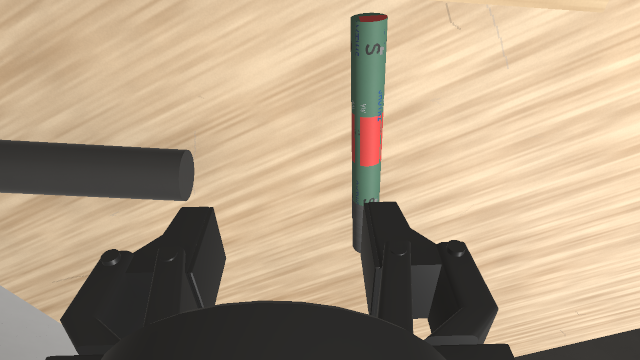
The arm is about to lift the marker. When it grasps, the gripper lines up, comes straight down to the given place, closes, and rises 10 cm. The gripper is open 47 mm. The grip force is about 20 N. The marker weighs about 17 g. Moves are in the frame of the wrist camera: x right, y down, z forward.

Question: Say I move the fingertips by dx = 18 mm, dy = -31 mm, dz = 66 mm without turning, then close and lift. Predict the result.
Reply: The fingers miss it, and close on air.

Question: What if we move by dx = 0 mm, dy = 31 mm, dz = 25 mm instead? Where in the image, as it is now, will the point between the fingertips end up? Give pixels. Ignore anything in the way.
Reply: (295, 300)
